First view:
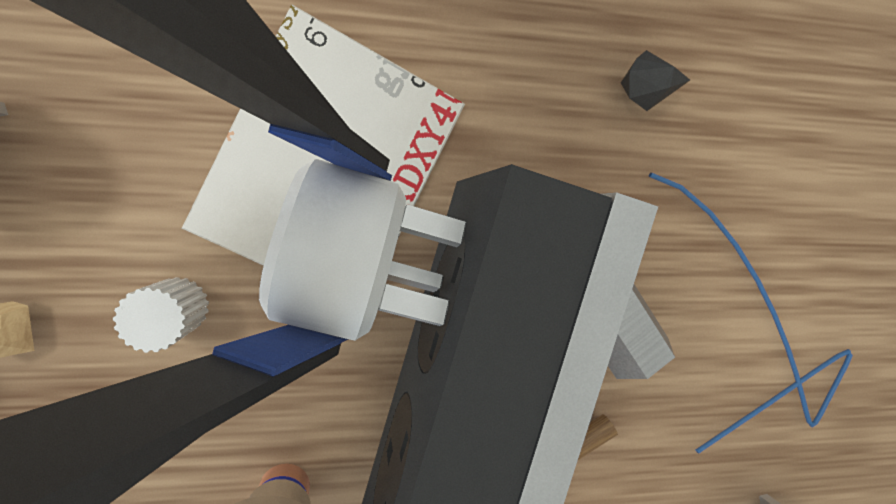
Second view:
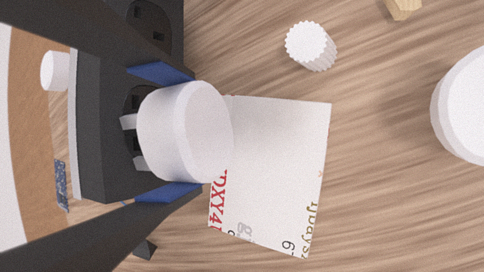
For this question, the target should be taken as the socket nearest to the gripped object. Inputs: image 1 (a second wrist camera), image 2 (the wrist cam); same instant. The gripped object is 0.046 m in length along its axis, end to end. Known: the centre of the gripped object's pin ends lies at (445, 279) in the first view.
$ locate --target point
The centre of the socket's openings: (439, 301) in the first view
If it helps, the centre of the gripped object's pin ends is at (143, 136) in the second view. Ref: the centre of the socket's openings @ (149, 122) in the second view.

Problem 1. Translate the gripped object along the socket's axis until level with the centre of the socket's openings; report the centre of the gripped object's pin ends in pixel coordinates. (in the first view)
(450, 281)
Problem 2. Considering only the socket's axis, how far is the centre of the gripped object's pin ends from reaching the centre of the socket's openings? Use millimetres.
1.4 mm
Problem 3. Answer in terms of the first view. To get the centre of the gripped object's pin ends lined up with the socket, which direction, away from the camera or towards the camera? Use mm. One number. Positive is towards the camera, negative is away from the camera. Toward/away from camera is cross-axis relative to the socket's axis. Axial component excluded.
-7.0
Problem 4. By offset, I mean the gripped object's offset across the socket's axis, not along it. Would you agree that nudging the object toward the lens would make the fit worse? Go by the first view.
Yes
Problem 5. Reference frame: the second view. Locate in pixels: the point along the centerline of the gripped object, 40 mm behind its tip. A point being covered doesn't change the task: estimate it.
(201, 132)
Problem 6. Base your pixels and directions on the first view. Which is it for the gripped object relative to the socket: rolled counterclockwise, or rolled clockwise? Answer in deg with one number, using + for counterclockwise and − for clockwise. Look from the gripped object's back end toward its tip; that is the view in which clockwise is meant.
19
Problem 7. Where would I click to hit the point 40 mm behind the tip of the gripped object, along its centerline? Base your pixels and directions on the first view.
(305, 241)
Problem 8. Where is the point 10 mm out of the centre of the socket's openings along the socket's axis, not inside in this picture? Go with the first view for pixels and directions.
(407, 293)
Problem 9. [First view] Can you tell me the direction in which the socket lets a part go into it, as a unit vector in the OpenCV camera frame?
[0.95, 0.27, 0.18]
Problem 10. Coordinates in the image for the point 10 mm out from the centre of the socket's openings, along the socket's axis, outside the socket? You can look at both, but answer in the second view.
(161, 121)
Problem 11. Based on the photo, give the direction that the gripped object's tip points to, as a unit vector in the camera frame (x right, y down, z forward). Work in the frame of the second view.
[-0.86, 0.05, 0.50]
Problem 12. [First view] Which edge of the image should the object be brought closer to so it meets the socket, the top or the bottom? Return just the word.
bottom
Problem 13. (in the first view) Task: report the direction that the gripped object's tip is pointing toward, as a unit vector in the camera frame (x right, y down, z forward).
[0.95, 0.27, 0.16]
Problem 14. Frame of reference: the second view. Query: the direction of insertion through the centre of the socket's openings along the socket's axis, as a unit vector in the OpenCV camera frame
[-0.85, 0.04, 0.52]
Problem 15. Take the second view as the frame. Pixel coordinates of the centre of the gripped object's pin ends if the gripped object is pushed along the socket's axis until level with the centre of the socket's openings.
(141, 136)
